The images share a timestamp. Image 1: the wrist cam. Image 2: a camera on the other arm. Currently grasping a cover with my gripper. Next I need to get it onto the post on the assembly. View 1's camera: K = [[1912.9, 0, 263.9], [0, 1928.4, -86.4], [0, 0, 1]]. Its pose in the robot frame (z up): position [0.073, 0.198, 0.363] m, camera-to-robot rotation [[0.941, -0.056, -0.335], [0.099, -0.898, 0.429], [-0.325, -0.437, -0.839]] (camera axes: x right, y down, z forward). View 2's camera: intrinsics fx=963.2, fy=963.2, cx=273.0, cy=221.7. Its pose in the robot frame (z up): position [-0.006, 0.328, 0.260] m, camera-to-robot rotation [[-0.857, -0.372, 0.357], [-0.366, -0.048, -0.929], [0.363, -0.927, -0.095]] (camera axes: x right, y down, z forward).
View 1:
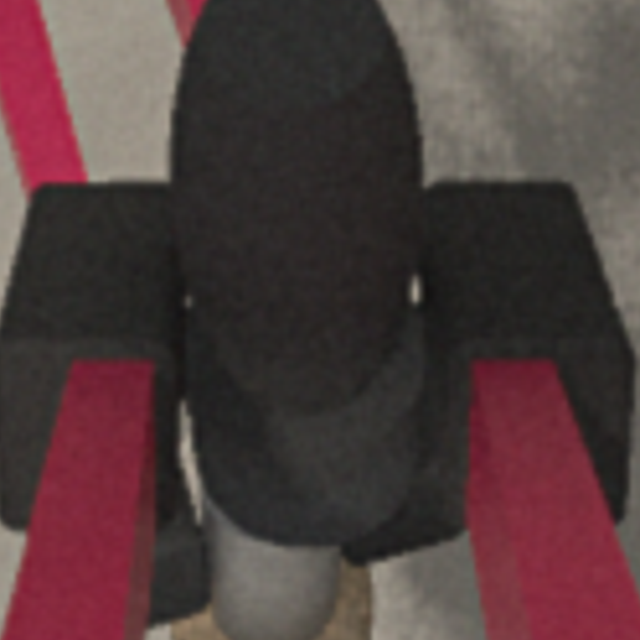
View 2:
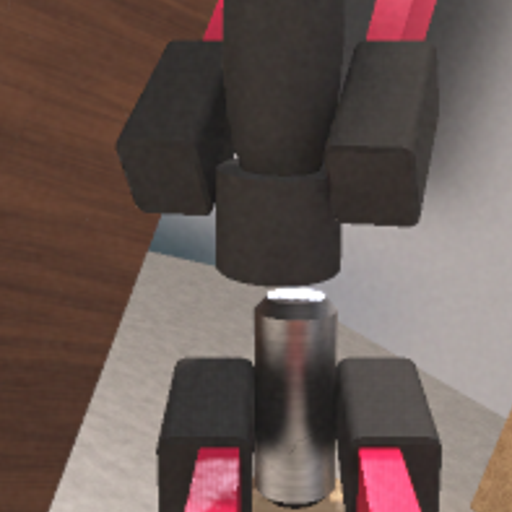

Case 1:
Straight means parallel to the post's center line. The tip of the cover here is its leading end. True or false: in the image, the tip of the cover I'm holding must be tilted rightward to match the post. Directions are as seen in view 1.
False

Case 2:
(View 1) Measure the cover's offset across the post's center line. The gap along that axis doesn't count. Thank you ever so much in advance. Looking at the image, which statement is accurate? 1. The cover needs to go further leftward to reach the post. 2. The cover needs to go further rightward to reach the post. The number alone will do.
1

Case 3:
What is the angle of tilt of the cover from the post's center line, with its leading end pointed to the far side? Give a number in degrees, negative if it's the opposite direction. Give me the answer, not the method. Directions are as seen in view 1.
-3
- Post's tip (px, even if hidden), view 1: (272, 459)
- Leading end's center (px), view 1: (307, 439)
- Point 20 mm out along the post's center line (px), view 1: (274, 318)
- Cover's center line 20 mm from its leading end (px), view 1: (300, 275)
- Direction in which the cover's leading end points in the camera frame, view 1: [0.03, 0.67, 0.75]
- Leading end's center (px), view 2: (278, 268)
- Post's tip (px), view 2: (295, 296)
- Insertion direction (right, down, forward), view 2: [0.00, 0.98, 0.19]
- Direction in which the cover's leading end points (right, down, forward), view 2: [-0.02, 0.97, 0.25]
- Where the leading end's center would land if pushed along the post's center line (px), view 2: (278, 294)
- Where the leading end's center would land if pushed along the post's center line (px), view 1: (306, 460)

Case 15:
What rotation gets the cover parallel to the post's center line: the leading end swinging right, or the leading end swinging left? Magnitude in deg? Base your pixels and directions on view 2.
1° right
